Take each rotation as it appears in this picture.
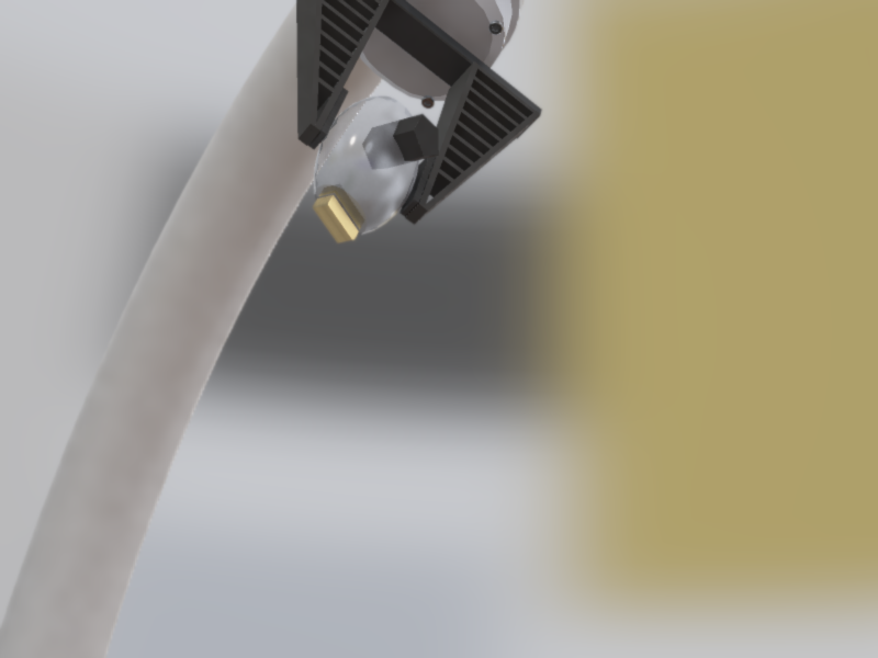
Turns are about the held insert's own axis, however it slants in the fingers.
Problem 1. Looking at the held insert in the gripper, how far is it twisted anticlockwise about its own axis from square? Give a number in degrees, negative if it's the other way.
-24.4
